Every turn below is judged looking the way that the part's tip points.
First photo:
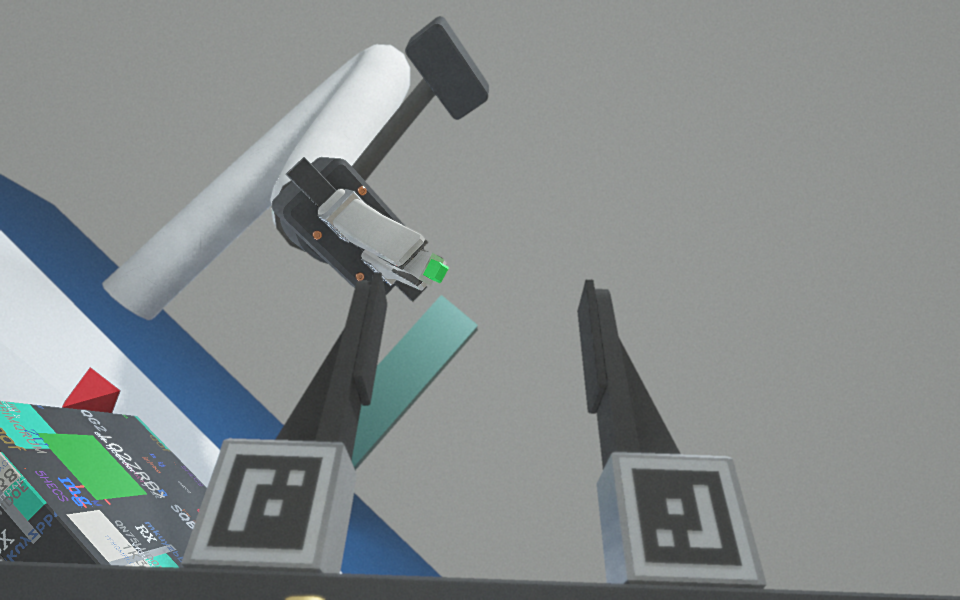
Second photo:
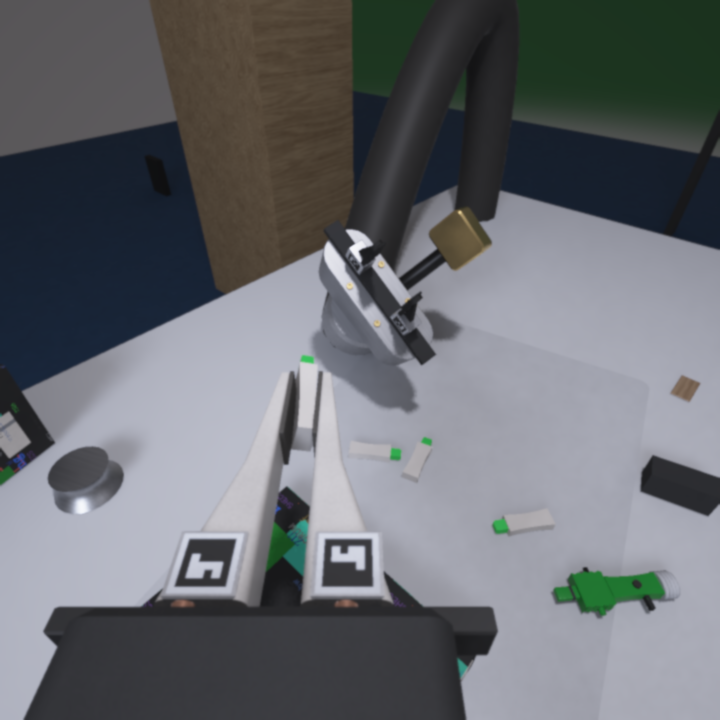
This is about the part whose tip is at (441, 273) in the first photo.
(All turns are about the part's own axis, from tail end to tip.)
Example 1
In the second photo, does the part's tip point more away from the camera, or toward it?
away
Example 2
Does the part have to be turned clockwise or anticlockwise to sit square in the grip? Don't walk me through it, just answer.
anticlockwise
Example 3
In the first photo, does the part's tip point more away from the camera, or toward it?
toward
